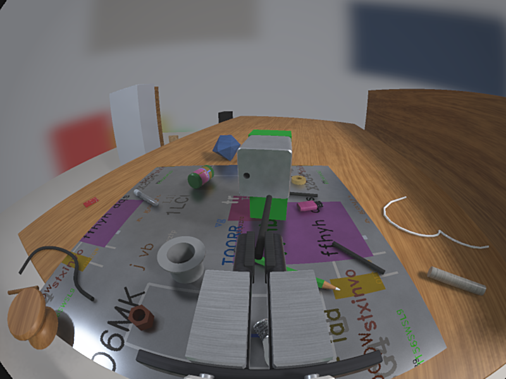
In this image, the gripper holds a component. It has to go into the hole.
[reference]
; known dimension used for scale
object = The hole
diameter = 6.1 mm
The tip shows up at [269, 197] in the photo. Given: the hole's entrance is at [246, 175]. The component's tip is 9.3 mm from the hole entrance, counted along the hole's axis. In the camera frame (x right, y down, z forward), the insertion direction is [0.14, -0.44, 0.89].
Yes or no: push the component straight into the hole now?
No. Shift the component 25 mm to the left and 9 mm nearer to the camera. Then guide it straight in.
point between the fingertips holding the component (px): [259, 241]
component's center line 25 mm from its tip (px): [266, 213]
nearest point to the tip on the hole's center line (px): [244, 180]
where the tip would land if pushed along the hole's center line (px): [270, 192]
